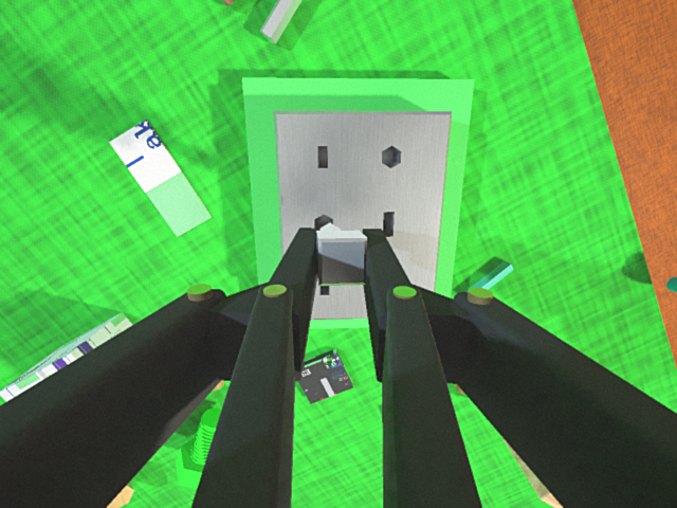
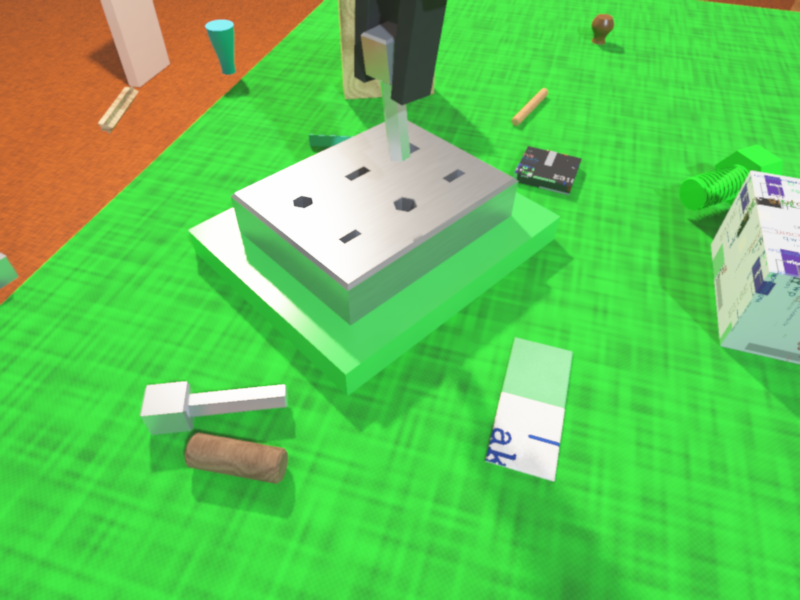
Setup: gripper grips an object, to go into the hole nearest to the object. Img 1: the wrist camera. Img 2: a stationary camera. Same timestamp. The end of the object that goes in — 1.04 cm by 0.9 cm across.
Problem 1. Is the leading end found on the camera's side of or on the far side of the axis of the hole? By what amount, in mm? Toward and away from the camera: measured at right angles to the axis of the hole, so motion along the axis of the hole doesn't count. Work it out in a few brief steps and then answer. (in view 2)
View 2: leading end at [399, 156], hole at [405, 204]
View 1: leading end at [329, 233], hole at [323, 225]
Let g be the gap along the axis, d the offset away from view 2's camera, and s the offset to the right in view 2
s ≈ -3.1 mm
In view 2 it looks 21.5 mm out along the axis: 0.79 g + 0.61 d = 21.5
In view 1 it looks 2.9 mm across the axis (right is positive): 0.73 d - 0.68 s = 2.9
Solving: g = 26.4 mm, d = 1.1 mm
Answer: Far side, 1.1 mm

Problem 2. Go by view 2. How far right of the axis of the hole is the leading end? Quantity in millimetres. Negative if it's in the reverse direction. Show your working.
Leading end at [399, 156], hole at [405, 204]
Gap along the axis ≈ 26.2 mm
Pushed straight in, it lands at [398, 202]
Its miss has a component of 6.4 px left
Scale that way ≈ 2.04 px/mm
Offset = 6.4 / 2.04 = 3.1 mm
Answer: -3.1

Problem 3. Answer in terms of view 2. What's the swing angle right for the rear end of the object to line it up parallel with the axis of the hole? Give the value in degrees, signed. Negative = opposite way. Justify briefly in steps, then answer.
Leading end at [399, 156]
50 mm back along its center line: [388, 49]
If it were straight, that would be at [401, 47]
The difference has a component of 12.5 px left
At about 2.53 px/mm, that's 12.5 / 2.53 = 4.9 mm
Its rear end leans asin(4.9 / 50) = 6° that way, so its leading end points right
Answer: 6
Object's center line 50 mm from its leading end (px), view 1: [340, 257]
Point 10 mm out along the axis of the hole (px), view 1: [323, 229]
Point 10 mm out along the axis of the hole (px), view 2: [405, 187]
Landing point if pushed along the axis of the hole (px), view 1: [329, 222]

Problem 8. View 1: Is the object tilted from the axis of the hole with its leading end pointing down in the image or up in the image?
Down

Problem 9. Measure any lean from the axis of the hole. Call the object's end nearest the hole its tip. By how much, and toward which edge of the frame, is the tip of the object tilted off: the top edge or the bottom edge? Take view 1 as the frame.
5° toward the bottom edge
